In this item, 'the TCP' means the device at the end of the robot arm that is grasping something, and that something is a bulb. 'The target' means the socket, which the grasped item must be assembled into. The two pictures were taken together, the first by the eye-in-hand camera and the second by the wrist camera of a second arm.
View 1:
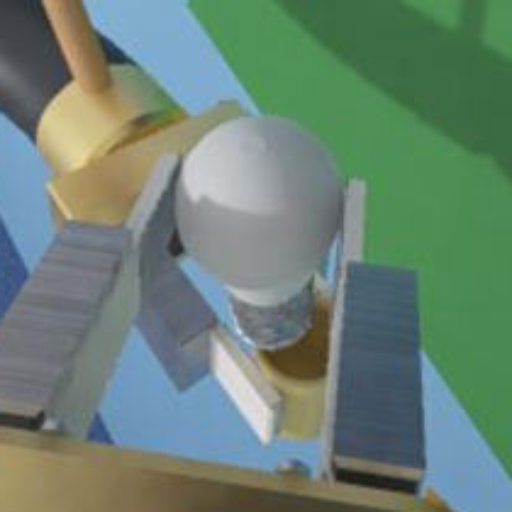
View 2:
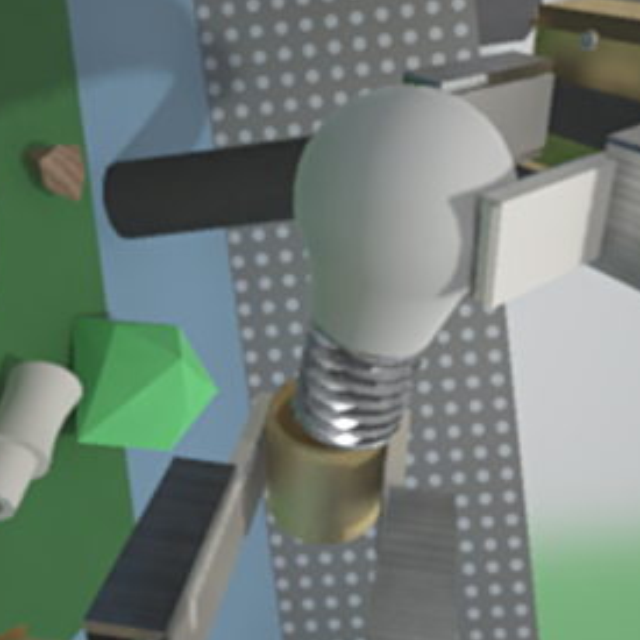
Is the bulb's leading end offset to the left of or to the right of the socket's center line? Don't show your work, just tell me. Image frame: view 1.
left
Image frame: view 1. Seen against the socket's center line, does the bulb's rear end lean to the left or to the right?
left
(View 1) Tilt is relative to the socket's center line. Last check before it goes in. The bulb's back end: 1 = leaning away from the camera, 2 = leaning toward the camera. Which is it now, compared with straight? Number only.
2
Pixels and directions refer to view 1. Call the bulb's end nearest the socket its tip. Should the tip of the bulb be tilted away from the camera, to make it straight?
No
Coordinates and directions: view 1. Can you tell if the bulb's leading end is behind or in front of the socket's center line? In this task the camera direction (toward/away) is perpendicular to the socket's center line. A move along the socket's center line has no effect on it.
behind
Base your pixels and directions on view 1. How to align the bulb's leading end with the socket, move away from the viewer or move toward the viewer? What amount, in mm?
toward, 3 mm
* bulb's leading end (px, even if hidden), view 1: (274, 308)
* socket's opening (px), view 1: (304, 335)
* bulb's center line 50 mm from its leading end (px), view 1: (261, 208)
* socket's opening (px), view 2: (329, 408)
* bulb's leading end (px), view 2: (346, 411)
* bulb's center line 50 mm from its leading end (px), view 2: (400, 215)
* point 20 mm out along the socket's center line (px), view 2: (333, 341)
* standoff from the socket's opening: 8 mm
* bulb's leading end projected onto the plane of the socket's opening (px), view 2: (344, 437)
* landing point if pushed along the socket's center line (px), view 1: (273, 323)
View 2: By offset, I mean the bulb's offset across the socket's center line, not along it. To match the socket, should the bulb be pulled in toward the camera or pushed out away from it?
Pushed out
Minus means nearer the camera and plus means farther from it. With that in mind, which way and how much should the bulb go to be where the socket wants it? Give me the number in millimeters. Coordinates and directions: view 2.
+10 mm
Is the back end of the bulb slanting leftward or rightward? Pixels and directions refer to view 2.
It slants rightward.
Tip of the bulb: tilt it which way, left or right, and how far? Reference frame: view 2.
9.2° to the right
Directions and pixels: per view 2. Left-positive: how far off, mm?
-4 mm
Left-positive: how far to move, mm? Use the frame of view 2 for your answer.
4 mm
